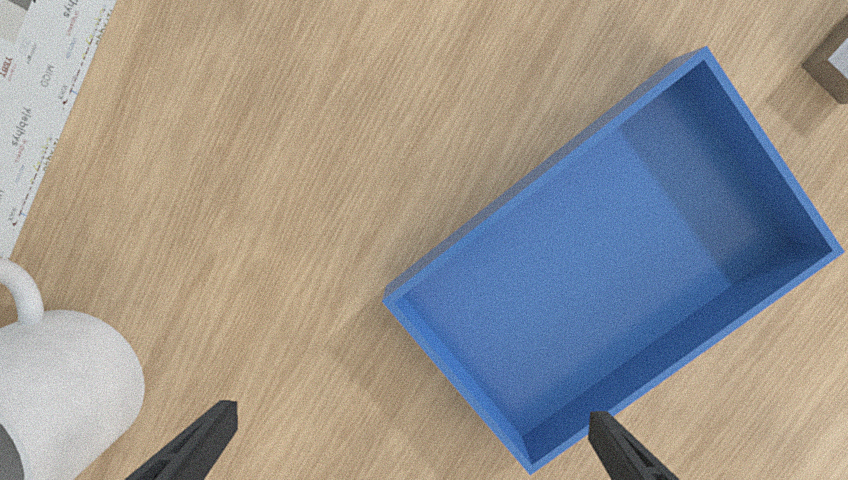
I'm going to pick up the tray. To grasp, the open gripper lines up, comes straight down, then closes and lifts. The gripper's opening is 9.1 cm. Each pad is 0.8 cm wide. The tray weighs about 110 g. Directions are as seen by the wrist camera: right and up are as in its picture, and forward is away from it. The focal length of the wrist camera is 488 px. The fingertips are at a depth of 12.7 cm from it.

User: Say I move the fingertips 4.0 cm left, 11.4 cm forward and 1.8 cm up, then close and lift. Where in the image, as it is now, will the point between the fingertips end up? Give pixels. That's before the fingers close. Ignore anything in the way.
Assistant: [338, 298]

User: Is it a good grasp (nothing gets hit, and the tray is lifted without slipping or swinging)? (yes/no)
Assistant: yes

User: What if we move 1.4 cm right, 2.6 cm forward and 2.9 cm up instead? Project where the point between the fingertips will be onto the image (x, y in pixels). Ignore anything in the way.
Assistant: [461, 295]

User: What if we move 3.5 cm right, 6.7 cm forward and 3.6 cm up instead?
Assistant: [504, 267]

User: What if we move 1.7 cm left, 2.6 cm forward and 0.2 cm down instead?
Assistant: [360, 394]

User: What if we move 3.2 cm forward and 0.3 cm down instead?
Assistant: [415, 393]

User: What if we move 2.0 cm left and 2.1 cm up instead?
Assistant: [337, 339]

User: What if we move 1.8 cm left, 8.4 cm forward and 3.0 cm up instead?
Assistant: [376, 278]

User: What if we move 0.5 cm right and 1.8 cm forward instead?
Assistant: [433, 397]
